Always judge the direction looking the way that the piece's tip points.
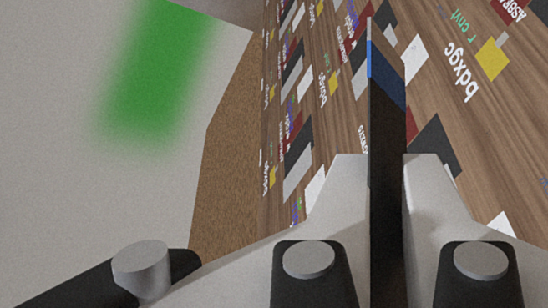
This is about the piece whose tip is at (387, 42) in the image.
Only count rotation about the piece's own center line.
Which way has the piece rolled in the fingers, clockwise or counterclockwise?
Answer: counterclockwise
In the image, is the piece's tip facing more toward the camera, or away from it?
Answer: away
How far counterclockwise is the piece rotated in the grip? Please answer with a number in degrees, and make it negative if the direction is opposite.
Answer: +19
